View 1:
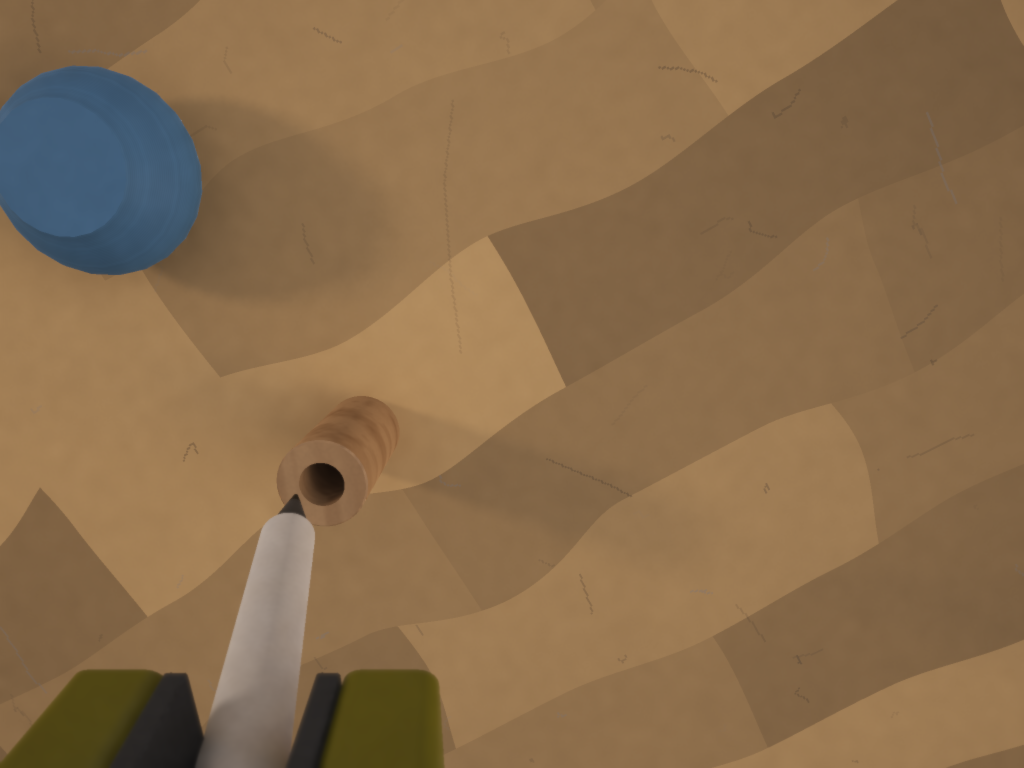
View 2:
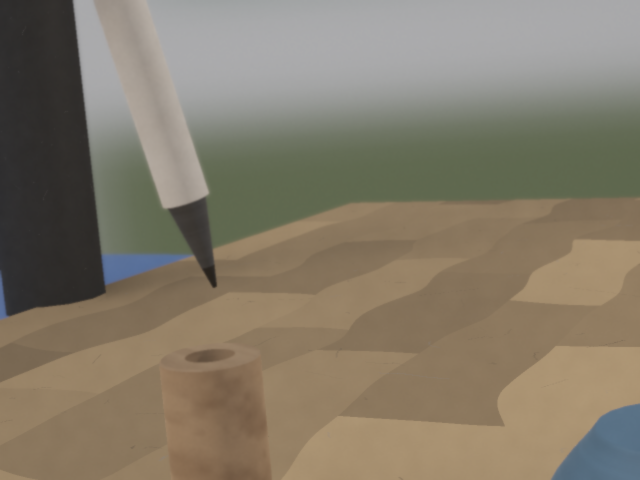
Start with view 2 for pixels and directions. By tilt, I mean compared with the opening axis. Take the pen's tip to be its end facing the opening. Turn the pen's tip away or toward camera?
toward

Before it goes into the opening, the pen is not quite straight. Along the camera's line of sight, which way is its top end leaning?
Toward the camera

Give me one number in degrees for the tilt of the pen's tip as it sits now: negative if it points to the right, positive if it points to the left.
-12°

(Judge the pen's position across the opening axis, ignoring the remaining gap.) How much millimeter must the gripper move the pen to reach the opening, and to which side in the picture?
2.3 mm to the left

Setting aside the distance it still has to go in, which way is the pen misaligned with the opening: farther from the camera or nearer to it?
Nearer

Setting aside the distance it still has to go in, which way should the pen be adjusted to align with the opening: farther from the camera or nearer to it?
Farther
